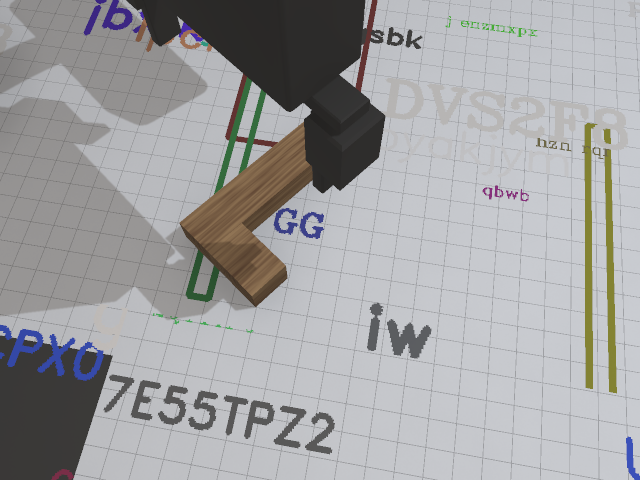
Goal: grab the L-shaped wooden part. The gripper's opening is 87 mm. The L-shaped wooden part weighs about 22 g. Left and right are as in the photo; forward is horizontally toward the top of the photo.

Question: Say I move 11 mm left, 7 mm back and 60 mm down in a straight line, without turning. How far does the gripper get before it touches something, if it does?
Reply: All the way
